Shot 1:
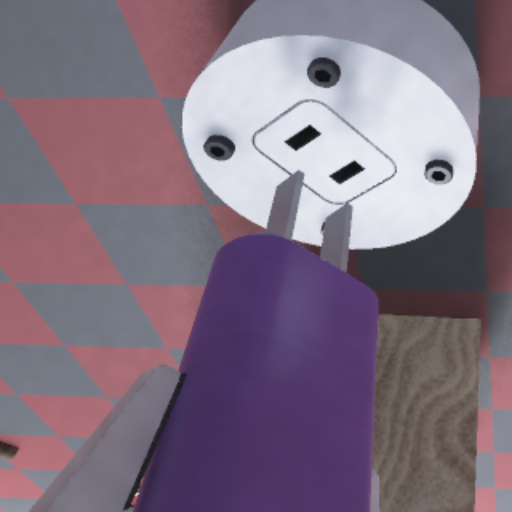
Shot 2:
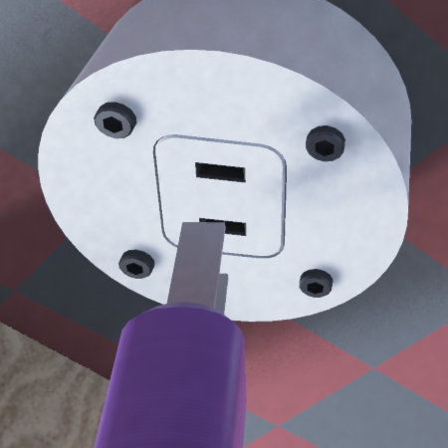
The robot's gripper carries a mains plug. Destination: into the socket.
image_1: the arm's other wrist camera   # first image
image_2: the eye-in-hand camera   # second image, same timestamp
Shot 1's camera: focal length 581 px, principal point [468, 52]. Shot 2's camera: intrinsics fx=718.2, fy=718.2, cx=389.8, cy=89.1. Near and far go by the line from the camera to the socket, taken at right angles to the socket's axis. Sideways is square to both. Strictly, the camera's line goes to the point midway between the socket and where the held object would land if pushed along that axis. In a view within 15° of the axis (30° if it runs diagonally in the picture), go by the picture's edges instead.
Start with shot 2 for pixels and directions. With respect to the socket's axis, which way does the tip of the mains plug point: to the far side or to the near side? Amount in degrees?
2° to the near side

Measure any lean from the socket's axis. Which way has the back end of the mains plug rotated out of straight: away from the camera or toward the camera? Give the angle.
Away from the camera, 2°

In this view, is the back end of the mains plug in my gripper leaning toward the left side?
No

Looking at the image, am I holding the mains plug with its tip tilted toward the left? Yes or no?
Yes

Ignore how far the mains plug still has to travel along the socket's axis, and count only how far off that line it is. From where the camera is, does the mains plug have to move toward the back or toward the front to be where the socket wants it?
front

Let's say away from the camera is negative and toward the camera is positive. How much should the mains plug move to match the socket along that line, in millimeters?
+0.9 mm
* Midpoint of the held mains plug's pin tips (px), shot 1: [315, 195]
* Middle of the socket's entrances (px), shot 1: [325, 155]
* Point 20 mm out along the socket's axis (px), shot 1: [298, 233]
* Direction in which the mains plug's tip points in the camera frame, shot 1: [-0.09, -0.55, 0.83]
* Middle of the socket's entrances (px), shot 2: [221, 200]
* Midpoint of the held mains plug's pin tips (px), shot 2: [206, 250]
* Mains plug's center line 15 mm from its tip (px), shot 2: [193, 335]
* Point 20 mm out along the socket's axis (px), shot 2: [189, 296]
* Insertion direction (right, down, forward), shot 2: [0.05, -0.58, 0.82]
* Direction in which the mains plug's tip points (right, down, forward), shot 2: [-0.07, -0.64, 0.77]
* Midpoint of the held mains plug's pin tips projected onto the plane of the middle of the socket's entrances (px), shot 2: [222, 204]
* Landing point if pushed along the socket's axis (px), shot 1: [328, 158]

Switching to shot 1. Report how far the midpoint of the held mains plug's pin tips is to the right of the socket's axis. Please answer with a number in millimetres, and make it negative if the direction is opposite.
+0.8

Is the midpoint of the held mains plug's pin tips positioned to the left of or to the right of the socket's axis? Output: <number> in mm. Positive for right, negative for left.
+0.8
